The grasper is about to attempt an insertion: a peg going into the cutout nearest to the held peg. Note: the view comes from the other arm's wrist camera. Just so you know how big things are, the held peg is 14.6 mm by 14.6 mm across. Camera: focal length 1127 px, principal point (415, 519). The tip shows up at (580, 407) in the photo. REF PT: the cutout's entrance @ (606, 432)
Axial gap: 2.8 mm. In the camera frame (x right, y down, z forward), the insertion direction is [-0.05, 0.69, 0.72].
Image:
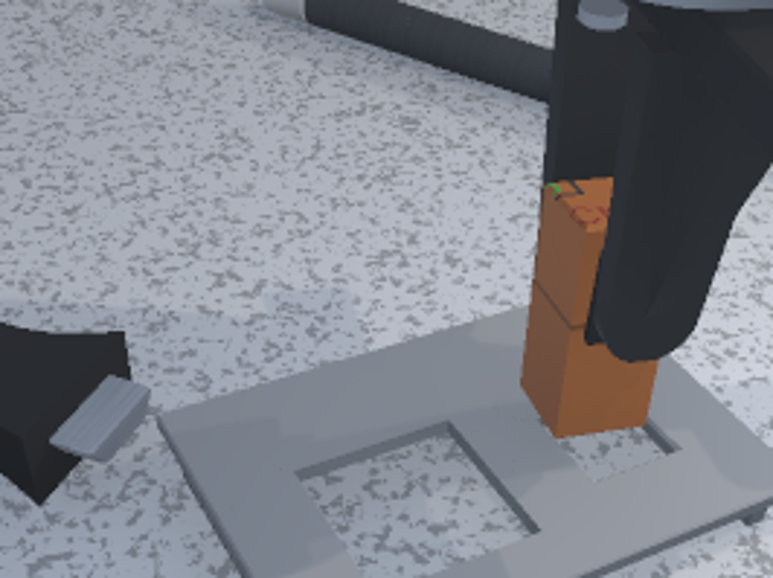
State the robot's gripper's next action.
Swing the peg's top 2° right and 6° toward the camera, pivoting on its tip. Twist it 13° counterclockwise, as seen from its top. Shift the peg 4.6 mm right and 1.1 mm toward the camera. Then guide it straight in.
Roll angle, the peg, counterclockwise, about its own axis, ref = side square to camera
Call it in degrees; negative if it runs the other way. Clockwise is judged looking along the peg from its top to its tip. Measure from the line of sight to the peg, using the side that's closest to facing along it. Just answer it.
28
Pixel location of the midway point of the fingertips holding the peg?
(607, 301)
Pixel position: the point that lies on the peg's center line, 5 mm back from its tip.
(585, 380)
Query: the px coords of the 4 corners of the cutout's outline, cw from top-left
(537, 416), (617, 389), (676, 448), (594, 479)
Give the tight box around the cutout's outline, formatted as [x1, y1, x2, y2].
[537, 389, 676, 479]
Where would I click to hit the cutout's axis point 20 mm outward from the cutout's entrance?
(631, 326)
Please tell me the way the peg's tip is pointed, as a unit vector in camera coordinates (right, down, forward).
[-0.04, 0.76, 0.65]
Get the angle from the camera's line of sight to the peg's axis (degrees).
56
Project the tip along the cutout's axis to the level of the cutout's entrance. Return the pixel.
(577, 421)
